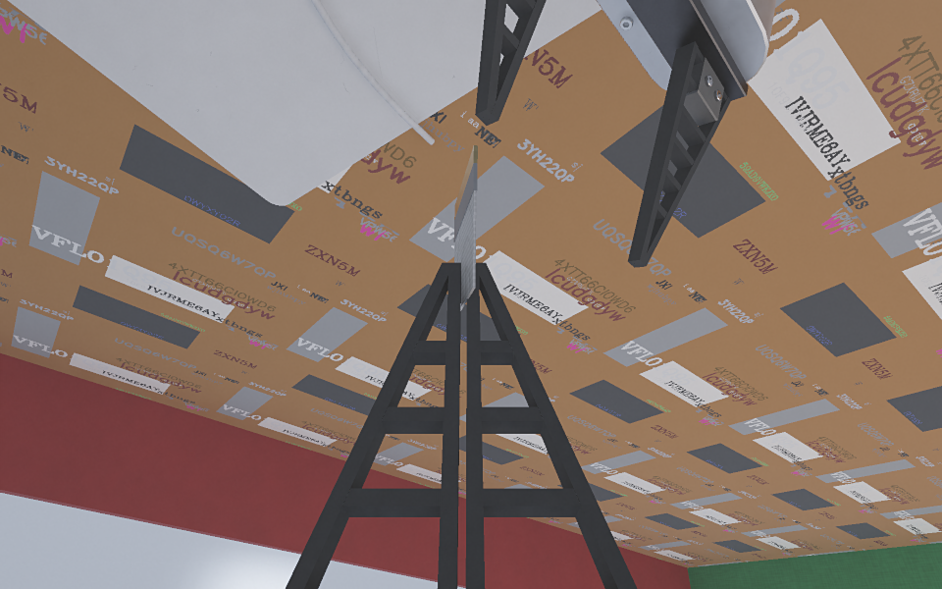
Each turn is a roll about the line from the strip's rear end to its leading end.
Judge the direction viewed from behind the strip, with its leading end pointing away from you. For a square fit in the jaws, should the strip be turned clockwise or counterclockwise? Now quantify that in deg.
Counterclockwise, 9°
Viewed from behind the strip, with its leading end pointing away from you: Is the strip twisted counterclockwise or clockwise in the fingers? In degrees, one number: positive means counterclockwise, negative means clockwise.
-9
